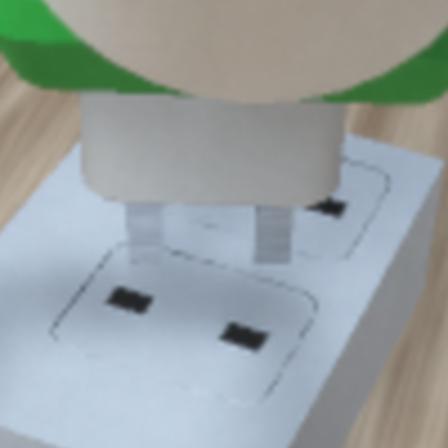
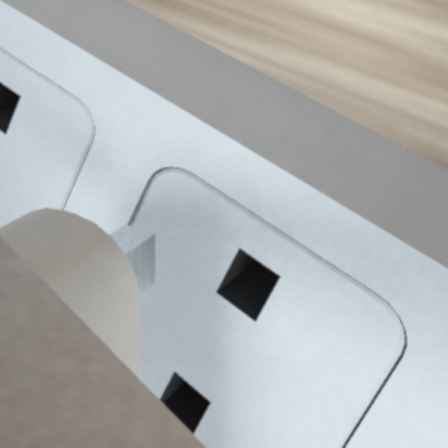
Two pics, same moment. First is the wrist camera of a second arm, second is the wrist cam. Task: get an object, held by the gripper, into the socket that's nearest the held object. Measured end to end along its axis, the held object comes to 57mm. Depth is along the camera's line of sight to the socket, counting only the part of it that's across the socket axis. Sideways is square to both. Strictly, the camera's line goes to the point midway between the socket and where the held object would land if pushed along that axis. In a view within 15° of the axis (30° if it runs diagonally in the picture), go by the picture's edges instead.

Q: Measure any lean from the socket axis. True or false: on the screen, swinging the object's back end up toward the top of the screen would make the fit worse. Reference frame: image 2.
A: False
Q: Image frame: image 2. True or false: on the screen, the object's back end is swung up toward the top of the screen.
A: False
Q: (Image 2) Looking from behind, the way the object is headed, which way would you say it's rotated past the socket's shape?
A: Counterclockwise.
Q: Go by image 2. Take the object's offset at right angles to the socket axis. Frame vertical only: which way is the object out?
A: Toward the top
